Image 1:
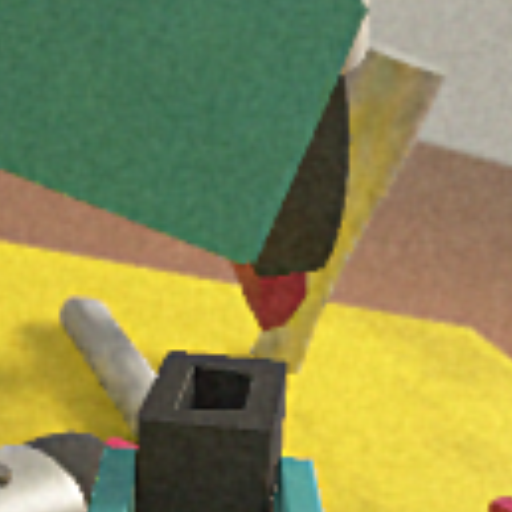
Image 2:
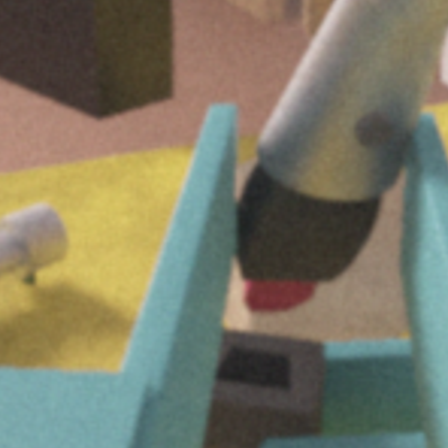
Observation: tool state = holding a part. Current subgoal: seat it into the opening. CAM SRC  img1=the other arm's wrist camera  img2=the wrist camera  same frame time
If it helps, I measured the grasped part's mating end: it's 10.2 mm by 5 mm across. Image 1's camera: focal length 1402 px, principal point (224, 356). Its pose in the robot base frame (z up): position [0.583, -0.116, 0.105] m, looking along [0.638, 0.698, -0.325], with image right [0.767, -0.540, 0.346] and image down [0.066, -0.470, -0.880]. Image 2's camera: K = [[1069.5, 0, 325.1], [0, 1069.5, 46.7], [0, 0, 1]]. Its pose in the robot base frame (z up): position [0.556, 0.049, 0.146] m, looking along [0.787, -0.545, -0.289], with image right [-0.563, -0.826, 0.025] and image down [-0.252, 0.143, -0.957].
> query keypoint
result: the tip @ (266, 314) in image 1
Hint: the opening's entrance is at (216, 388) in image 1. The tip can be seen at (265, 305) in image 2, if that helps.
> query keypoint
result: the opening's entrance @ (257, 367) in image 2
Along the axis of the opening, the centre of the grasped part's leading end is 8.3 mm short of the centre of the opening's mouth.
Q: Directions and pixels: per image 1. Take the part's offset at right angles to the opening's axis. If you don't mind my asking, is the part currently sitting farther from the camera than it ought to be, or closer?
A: closer
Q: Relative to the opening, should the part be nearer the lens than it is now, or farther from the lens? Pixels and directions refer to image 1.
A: Farther
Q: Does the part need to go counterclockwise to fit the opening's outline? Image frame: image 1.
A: No
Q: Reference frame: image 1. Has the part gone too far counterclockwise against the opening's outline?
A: Yes
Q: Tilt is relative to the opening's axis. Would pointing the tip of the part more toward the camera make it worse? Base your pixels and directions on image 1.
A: No
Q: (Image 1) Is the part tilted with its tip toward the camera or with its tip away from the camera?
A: It's tilted 16° with its tip away from the camera.
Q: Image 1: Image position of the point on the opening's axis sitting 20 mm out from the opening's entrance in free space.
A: (226, 192)
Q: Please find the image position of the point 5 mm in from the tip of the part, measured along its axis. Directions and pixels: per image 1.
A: (268, 271)
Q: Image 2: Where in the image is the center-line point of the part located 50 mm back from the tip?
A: (384, 37)
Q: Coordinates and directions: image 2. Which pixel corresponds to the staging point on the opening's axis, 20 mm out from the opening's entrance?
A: (257, 269)
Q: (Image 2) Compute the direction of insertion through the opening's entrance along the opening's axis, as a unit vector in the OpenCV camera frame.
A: [-0.03, 0.83, 0.56]
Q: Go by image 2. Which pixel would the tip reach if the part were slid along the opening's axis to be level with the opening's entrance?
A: (265, 343)
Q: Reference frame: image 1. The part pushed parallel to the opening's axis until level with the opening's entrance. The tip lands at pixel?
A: (261, 393)
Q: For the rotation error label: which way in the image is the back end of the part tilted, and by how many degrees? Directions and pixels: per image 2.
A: Right, 16°
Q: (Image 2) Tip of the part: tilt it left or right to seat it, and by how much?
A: Right by 16°
